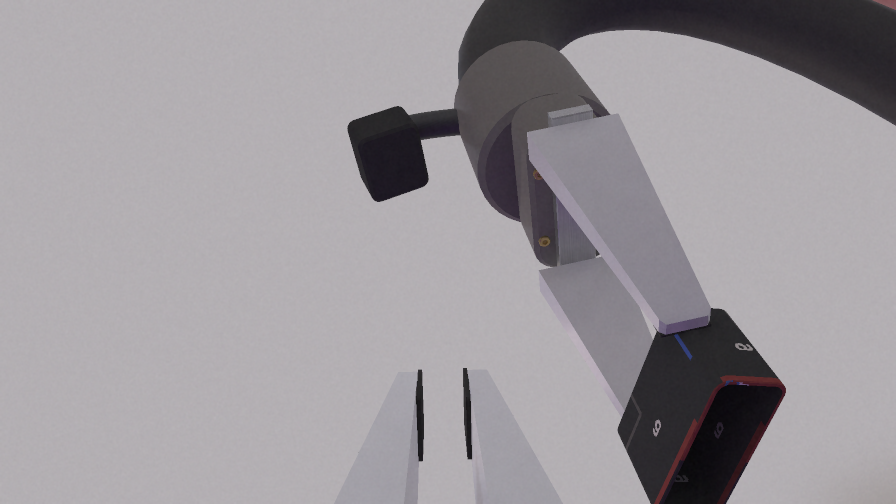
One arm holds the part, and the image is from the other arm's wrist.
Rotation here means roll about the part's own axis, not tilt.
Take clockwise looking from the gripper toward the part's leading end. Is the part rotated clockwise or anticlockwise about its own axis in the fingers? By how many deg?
Anticlockwise, 19 degrees

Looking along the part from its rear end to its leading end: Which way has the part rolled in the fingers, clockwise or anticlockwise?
Anticlockwise
